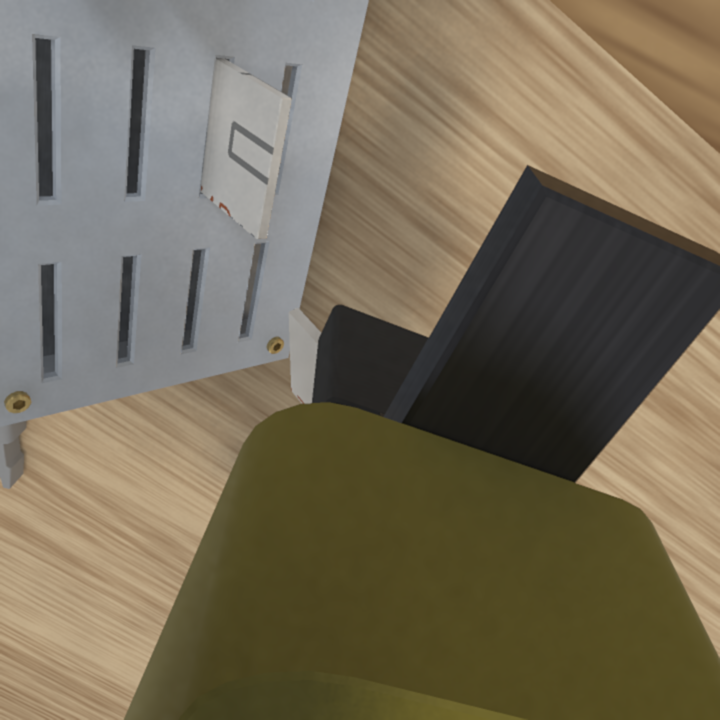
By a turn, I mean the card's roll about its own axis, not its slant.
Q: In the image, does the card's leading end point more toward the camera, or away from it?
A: away
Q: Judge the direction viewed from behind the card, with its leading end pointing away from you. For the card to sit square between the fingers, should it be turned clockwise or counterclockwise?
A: clockwise
